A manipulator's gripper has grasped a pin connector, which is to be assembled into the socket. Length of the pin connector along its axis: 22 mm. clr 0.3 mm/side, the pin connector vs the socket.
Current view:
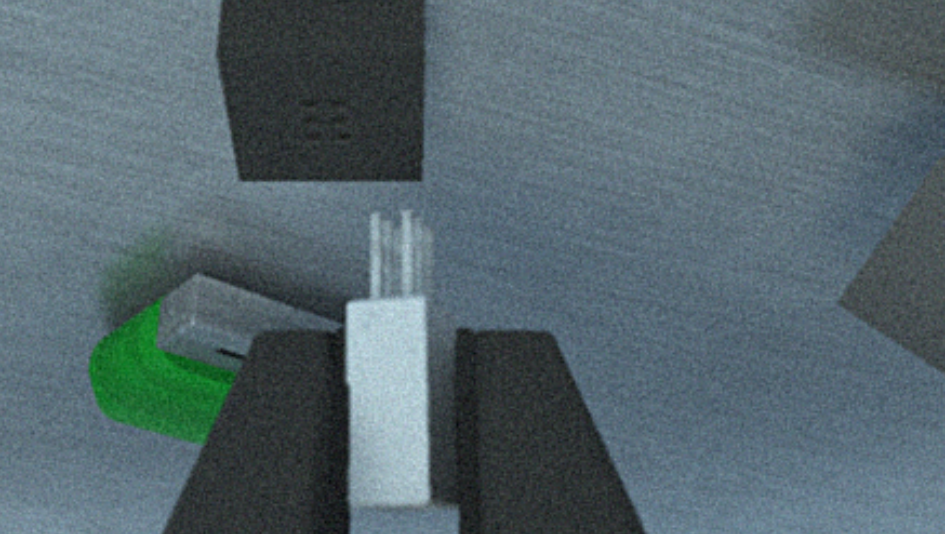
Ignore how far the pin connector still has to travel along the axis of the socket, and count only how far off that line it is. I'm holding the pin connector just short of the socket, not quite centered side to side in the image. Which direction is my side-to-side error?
Rightward.
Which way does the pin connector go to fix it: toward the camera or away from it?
Away from the camera, 5 mm.
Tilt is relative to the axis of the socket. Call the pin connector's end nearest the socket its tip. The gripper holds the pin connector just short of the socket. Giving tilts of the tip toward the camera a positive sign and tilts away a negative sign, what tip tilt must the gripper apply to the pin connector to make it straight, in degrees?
-15.6°
